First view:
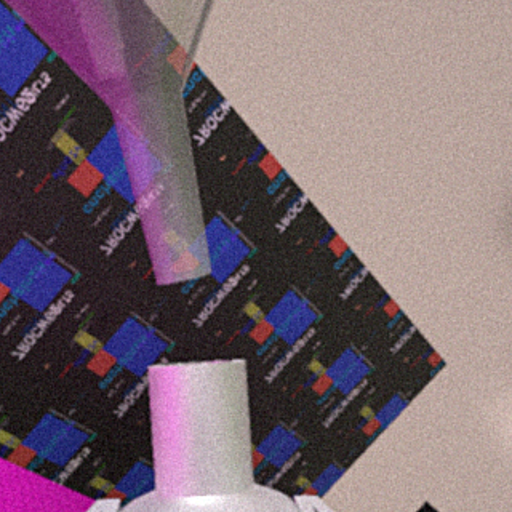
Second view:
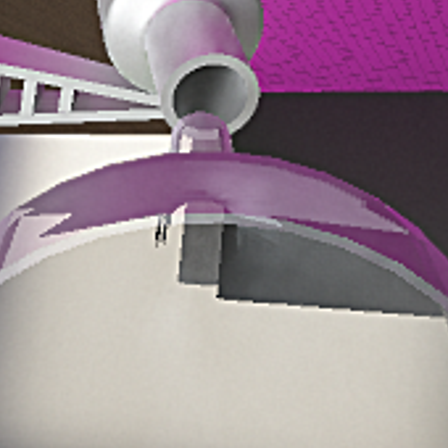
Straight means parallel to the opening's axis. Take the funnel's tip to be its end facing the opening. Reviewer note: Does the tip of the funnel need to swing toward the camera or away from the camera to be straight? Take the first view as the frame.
The tip needs to swing 12° toward the camera.
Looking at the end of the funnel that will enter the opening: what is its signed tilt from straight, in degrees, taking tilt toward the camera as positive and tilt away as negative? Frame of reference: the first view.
-12°
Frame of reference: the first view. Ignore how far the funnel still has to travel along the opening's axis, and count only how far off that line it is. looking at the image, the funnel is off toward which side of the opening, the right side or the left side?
the left side
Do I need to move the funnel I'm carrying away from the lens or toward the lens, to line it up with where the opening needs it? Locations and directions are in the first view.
I need to move it away from the lens.
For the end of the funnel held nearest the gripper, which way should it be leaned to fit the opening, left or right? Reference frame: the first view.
right
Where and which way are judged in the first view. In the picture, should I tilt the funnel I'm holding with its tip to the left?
Yes
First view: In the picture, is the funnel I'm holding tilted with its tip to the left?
No
